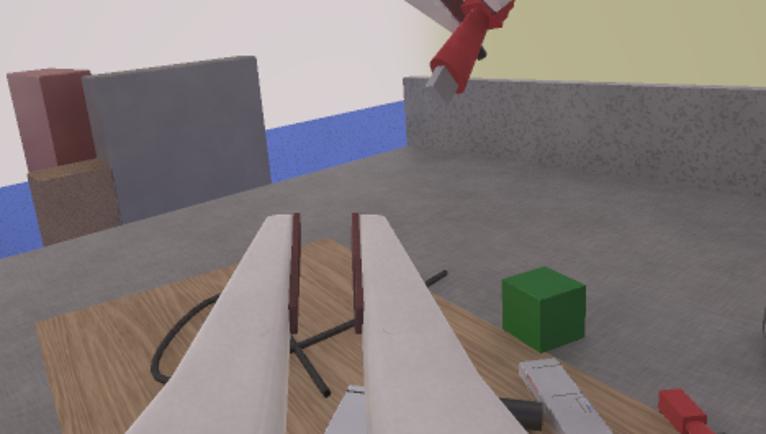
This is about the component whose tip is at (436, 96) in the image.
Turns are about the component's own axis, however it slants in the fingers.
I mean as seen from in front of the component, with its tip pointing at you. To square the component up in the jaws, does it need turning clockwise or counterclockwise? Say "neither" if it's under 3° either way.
counterclockwise
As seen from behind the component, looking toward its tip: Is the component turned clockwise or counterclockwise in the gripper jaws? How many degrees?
counterclockwise, 28°
